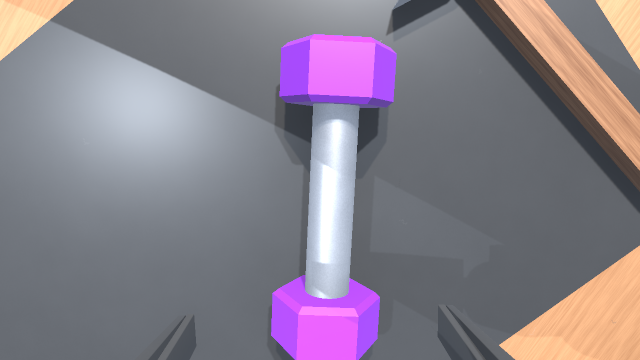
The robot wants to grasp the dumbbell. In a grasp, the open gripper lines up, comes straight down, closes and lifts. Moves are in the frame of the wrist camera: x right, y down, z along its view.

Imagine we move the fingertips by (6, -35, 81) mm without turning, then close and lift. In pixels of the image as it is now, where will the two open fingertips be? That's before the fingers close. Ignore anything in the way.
(253, 204) and (405, 199)

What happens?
It slips out of the fingers as they lift.
